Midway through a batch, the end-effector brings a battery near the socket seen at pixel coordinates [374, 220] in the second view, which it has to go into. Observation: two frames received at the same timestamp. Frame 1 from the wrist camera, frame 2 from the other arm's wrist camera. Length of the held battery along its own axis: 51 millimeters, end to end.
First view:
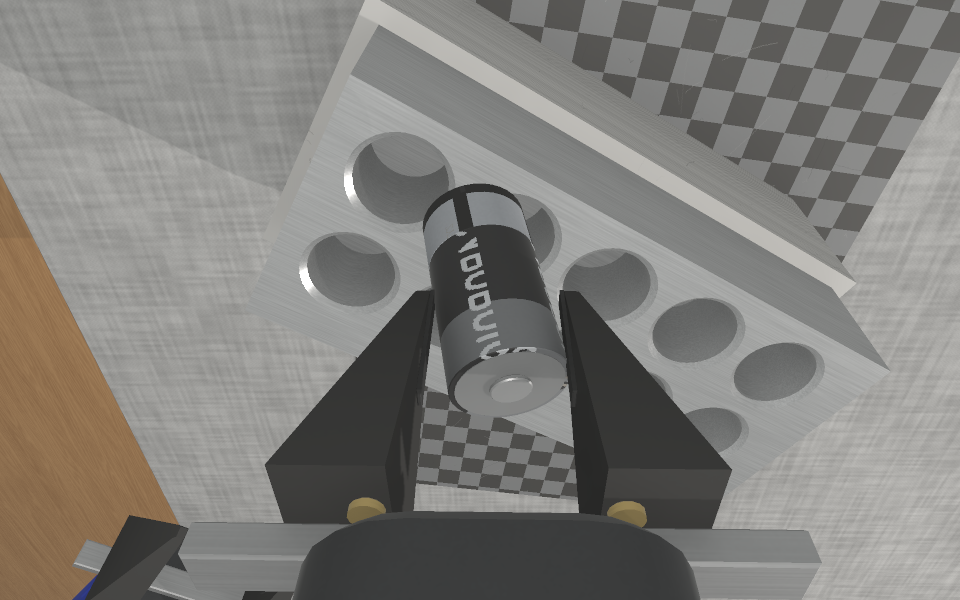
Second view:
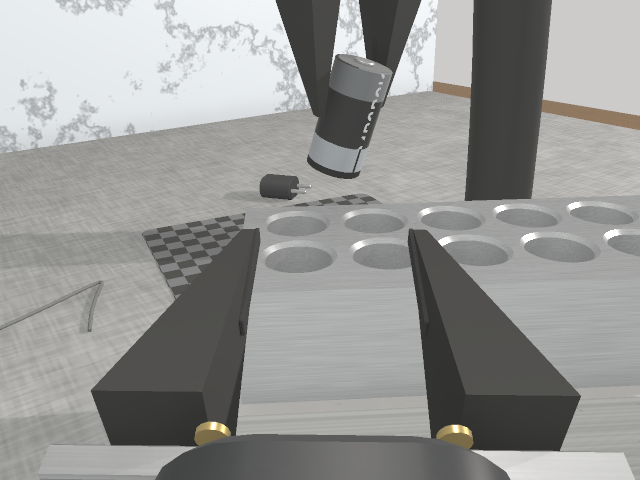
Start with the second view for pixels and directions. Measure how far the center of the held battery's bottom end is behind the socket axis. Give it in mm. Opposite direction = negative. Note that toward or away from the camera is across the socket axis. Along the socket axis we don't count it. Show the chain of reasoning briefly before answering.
The second view: tip at (333, 167), socket at (374, 220)
The first view: tip at (473, 222), socket at (508, 240)
Let g be the gap along the axis, d the offset away from the second view's camera, and s the offset to the right in the second view
s ≈ -19.6 mm
In the second view it looks 24.8 mm out along the axis: 0.93 g + 0.37 d + 0.01 s = 24.8
In the first view it looks -4.9 mm out along the axis: 0.53 g - 0.66 d + 0.54 s = -4.9
Solving: g = 23.0 mm, d = 9.8 mm
Answer: 9.8
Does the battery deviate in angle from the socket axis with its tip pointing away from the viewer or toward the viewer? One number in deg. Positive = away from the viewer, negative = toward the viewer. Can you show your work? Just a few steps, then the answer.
If it were straight, the battery would be seen about 73° from end-on
It's seen about 70° from end-on
Its rear end leans 73 - 70 = 3° toward the viewer, so its tip points away from the viewer
Answer: 3
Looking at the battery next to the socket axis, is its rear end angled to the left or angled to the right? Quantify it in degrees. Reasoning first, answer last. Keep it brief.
Tip at (333, 167)
50 mm back along its center line: (364, 63)
If it were straight, that would be at (332, 57)
The difference has a component of 31.9 px to the right
At about 2.29 px/mm, that's 31.9 / 2.29 = 13.9 mm
Its rear end leans asin(13.9 / 50) = 16° that way, so its tip points to the left
Answer: 16 degrees right
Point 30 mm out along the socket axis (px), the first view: (510, 300)
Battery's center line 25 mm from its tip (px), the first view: (489, 295)
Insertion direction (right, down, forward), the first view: [0.02, -0.60, 0.80]
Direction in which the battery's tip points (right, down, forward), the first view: [-0.16, -0.75, 0.64]
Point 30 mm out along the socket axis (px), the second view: (375, 158)
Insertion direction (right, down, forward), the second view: [0.02, 0.92, 0.39]
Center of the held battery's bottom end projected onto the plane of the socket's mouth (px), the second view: (333, 212)
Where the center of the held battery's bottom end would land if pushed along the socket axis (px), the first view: (475, 181)
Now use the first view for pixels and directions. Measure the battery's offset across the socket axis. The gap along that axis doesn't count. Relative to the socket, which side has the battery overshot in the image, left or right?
Left
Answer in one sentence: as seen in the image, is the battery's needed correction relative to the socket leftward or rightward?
Its needed correction is rightward.
